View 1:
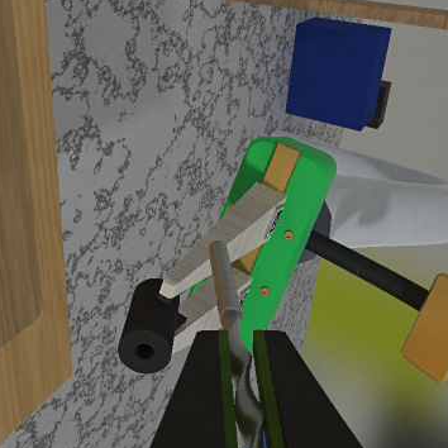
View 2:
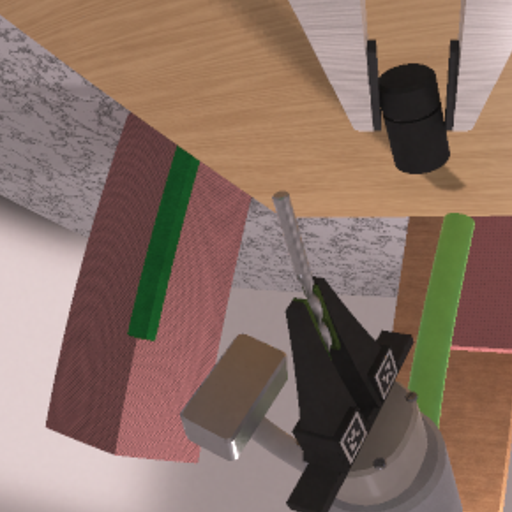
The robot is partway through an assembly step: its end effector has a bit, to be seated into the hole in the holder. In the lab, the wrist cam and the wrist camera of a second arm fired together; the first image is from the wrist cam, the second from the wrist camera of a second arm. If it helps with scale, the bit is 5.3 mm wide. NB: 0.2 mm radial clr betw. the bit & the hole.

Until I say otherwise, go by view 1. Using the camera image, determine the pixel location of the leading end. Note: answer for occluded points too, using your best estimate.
(217, 247)
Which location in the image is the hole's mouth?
(144, 352)
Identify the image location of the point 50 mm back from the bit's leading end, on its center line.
(246, 394)
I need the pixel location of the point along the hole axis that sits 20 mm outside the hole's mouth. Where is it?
(132, 406)
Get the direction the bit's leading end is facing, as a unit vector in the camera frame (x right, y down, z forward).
[-0.06, -0.32, 0.94]
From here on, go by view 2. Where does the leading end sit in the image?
(280, 194)
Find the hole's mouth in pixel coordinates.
(422, 157)
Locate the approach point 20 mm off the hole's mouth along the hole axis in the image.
(433, 209)
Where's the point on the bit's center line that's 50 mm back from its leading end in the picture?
(317, 319)
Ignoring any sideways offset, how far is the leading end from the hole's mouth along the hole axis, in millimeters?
0.4 mm
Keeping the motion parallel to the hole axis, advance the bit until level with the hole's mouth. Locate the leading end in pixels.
(279, 193)
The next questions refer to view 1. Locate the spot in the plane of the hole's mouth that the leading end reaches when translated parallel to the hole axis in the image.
(217, 246)
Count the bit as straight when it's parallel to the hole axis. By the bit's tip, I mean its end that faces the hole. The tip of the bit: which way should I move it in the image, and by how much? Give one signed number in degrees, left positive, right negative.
-7°
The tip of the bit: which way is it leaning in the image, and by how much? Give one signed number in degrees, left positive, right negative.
7°
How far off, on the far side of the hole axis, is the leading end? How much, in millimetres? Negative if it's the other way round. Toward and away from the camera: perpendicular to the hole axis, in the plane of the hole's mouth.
-40.5
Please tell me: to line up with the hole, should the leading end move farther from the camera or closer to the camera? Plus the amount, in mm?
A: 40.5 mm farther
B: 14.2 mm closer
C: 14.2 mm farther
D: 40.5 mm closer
A
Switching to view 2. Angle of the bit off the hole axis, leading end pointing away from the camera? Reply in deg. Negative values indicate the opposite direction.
+6
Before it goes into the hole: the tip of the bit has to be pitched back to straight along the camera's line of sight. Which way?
Toward the lens
